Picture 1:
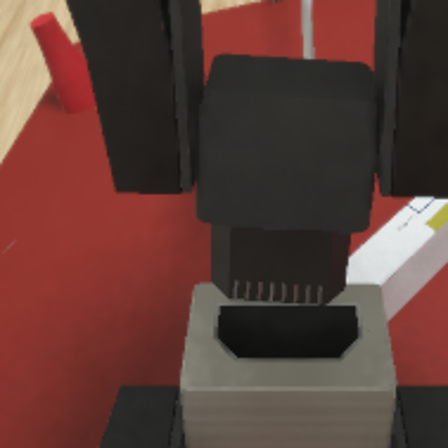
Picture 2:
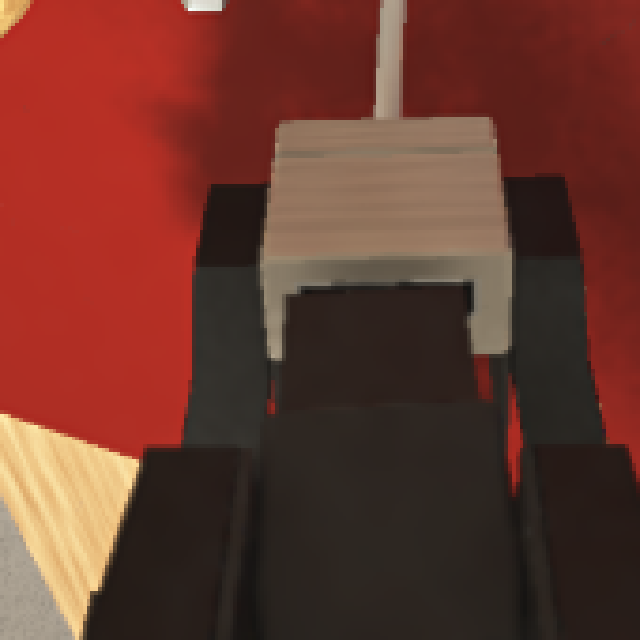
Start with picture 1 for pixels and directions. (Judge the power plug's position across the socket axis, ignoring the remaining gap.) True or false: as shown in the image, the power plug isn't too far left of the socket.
False
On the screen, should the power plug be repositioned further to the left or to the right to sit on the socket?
It should be repositioned further to the right.
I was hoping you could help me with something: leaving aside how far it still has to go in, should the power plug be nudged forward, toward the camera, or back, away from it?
forward
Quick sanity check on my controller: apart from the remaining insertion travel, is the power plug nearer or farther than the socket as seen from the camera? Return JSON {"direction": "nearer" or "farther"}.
{"direction": "farther"}
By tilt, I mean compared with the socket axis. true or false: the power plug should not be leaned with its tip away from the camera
false
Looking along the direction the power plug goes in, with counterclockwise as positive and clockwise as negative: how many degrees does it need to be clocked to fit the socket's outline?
2°
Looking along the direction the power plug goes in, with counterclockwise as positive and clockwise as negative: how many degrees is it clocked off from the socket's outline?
-2°
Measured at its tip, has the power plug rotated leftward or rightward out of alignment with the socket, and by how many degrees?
Leftward, 3°
